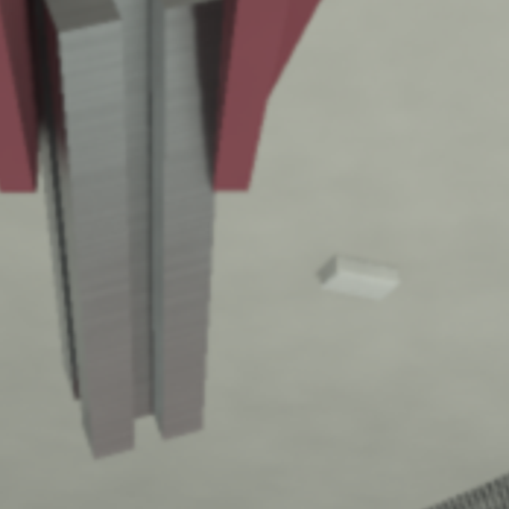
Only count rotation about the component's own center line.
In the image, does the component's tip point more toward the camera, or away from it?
away
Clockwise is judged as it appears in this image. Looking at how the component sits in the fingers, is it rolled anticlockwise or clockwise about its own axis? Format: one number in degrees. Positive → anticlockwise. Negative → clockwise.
17
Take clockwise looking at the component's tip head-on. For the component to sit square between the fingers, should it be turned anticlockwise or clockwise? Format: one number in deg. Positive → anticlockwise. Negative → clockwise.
17
